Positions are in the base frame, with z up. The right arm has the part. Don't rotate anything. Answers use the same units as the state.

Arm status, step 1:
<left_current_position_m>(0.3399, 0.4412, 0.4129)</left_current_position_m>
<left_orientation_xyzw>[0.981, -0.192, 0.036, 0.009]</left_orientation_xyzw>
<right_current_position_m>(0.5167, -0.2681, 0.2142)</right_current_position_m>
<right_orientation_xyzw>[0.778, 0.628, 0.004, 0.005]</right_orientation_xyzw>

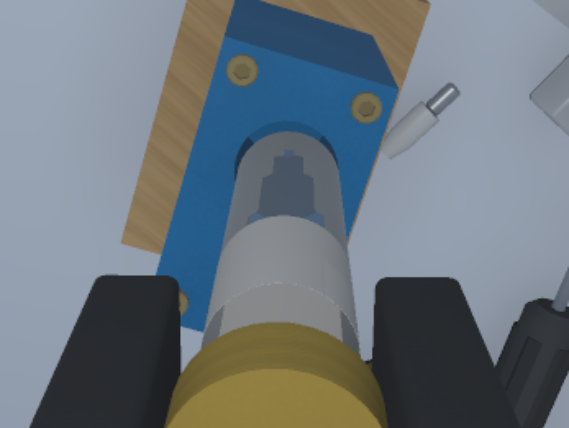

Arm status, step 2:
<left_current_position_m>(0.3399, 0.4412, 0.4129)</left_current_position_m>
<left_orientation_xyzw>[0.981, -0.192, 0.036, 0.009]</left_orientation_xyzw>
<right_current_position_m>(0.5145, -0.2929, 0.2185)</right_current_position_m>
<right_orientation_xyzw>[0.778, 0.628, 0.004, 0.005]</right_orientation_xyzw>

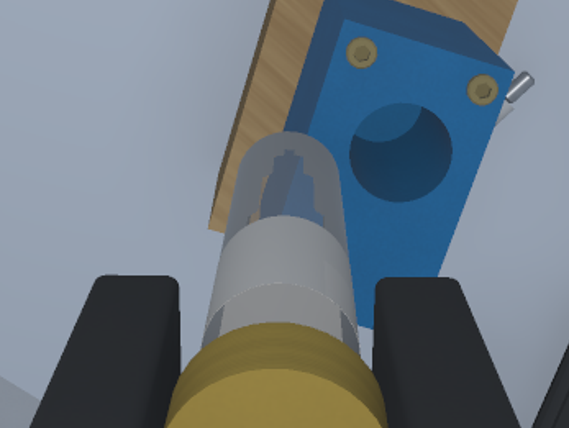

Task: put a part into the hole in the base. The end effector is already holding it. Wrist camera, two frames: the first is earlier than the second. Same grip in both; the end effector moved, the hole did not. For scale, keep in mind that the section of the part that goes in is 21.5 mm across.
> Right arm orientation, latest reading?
[0.778, 0.628, 0.004, 0.005]

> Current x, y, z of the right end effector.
(0.5145, -0.2929, 0.2185)

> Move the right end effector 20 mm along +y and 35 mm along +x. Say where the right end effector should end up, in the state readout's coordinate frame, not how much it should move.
(0.5495, -0.2729, 0.2185)

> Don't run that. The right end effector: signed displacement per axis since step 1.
(-0.0022, -0.0248, 0.0043)
